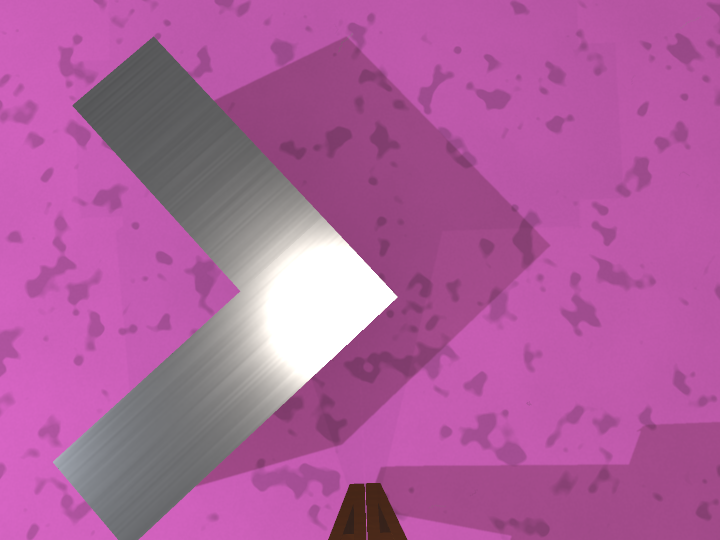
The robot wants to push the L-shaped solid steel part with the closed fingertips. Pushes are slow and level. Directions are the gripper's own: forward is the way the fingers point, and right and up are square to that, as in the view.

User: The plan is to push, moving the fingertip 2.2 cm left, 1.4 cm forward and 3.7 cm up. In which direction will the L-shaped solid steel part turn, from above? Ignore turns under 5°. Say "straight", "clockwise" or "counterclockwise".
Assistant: straight
